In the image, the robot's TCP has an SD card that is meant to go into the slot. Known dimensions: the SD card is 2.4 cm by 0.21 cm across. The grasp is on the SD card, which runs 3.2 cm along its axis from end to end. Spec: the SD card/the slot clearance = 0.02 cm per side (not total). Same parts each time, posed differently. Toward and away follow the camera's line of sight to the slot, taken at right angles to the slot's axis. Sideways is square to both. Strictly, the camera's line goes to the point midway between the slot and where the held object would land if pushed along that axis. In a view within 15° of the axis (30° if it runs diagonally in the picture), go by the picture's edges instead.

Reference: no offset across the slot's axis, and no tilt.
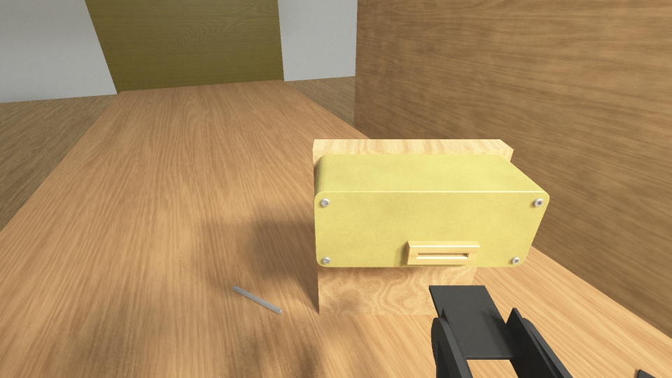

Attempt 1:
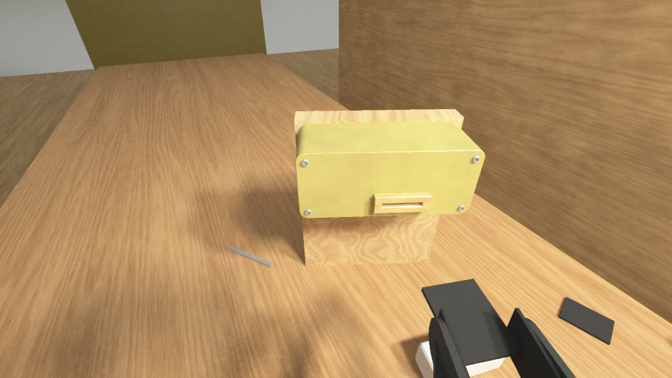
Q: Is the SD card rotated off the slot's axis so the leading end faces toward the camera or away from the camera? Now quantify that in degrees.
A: Toward, 4.2°
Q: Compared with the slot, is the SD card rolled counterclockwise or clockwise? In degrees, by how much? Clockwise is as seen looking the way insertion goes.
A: Counterclockwise, 0.5°
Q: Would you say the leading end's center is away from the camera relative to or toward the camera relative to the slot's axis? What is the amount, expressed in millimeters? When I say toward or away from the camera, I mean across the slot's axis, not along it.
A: Toward, 1.4 mm

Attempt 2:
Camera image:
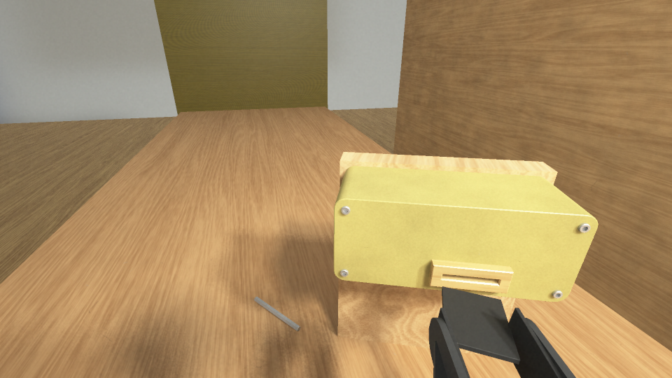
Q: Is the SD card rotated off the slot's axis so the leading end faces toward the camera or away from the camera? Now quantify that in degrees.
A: Away, 9.1°
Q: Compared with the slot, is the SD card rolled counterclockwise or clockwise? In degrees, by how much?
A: Clockwise, 2.2°
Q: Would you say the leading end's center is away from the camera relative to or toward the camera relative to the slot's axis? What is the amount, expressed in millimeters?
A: Away, 3.0 mm

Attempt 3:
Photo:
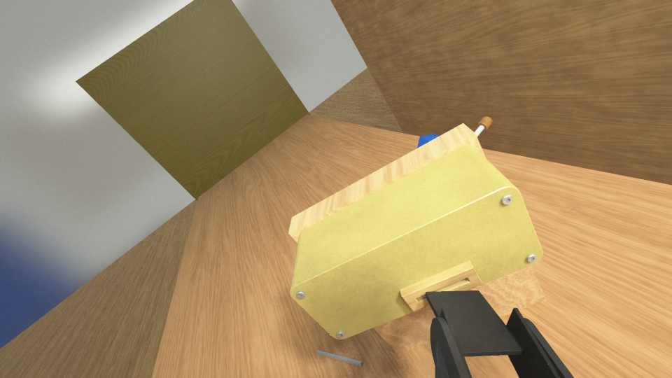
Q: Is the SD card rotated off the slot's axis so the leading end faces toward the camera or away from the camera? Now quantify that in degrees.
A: Away, 8.0°
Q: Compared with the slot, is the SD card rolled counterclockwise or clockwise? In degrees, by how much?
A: Clockwise, 33.9°

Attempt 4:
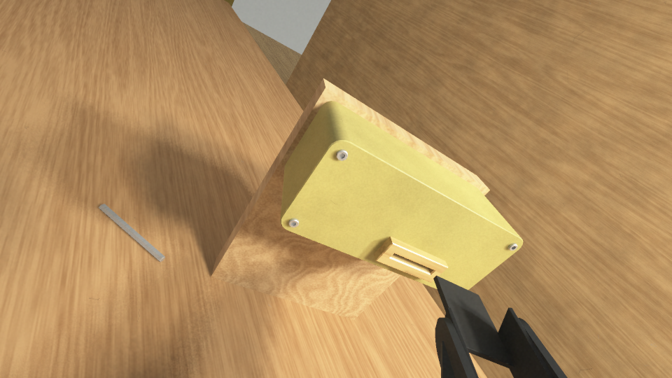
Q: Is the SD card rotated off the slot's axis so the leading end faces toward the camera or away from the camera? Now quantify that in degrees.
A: Away, 6.5°
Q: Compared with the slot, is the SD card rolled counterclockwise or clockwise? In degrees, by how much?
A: Counterclockwise, 2.7°
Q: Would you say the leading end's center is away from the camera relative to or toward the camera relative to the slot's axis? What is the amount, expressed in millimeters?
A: Away, 11.2 mm

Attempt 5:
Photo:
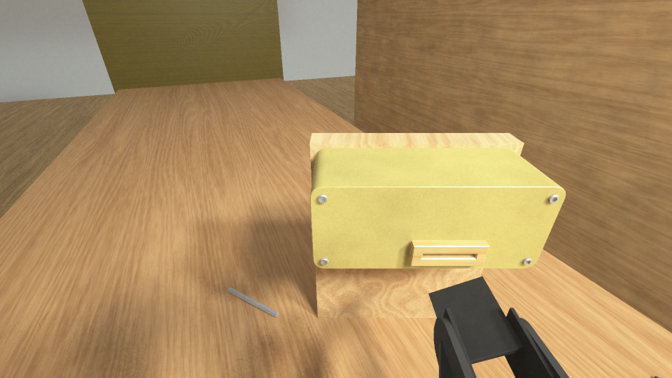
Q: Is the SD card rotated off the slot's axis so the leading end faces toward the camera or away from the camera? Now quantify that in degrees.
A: Toward, 0.9°
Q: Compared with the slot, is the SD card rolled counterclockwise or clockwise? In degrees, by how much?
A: Counterclockwise, 25.5°
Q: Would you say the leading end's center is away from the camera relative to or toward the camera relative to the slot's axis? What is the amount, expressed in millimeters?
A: Away, 6.2 mm

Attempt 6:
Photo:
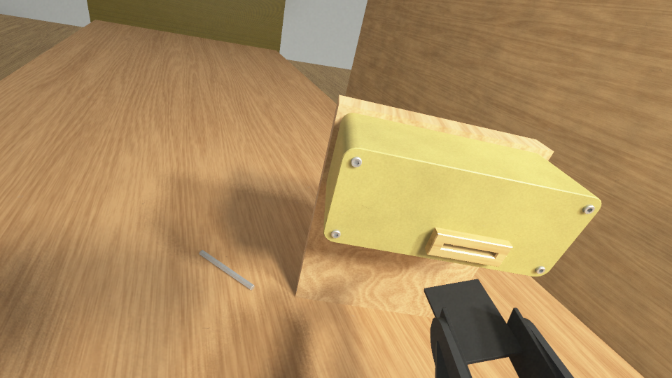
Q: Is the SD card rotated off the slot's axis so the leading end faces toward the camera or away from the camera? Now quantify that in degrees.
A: Toward, 5.3°
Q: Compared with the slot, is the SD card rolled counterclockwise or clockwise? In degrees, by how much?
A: Counterclockwise, 19.3°
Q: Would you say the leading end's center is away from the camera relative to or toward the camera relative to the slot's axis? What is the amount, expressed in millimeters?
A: Away, 8.4 mm
